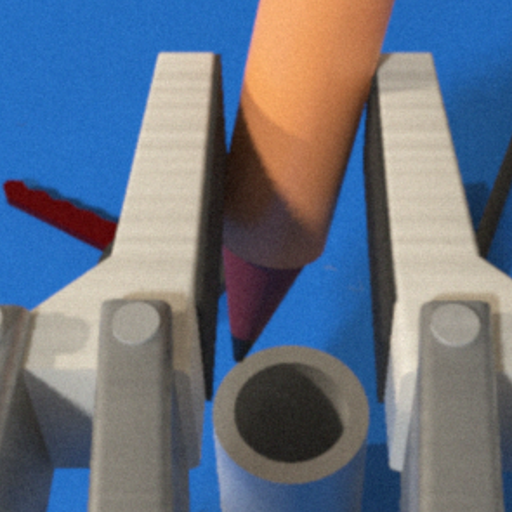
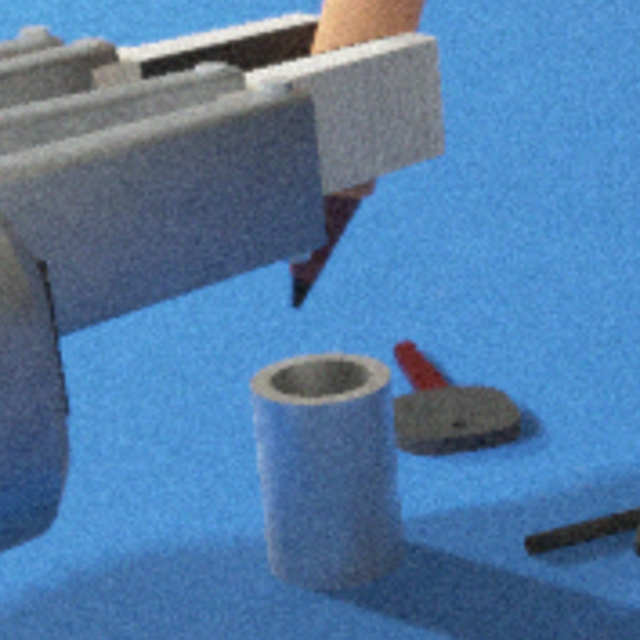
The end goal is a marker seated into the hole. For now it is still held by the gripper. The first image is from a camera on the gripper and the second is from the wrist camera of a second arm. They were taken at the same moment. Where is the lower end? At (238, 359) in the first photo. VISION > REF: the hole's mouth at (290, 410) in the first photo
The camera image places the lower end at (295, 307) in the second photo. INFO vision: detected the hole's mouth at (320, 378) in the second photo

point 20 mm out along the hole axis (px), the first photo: (290, 334)
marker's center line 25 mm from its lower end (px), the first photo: (271, 223)
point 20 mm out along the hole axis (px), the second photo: (310, 267)
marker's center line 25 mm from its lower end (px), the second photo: (330, 172)
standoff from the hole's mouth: 10.7 mm
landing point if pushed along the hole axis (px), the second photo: (301, 364)
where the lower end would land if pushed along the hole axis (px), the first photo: (240, 398)

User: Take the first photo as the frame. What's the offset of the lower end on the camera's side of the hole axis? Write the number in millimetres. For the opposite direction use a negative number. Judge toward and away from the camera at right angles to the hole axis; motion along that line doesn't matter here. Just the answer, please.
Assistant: -2.5

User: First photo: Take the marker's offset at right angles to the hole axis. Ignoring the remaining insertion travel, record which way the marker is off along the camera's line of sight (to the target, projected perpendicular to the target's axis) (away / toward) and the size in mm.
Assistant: Away, 2.5 mm

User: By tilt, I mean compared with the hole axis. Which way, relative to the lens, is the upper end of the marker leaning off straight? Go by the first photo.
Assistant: Away from the lens

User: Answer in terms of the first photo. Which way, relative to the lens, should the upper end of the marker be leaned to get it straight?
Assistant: Toward the lens

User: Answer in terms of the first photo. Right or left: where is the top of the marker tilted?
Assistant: right

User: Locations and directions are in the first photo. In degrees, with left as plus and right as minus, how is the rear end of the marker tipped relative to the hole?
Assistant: -13°

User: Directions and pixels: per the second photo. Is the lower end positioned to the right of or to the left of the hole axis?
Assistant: left

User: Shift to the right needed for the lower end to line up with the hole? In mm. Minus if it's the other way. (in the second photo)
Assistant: 3.2
